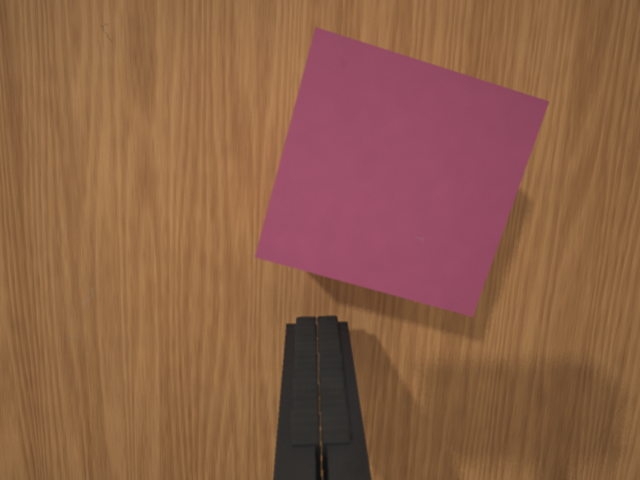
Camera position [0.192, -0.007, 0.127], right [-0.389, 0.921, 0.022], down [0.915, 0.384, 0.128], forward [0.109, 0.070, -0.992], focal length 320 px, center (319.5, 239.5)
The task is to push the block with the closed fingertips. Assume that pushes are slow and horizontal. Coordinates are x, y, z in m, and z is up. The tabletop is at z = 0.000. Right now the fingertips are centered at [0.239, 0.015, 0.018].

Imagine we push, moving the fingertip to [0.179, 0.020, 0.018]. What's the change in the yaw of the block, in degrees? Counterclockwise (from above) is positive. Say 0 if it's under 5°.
20

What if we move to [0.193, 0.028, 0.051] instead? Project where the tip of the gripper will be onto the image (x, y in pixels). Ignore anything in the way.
[441, 259]

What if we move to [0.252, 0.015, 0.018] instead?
[302, 377]
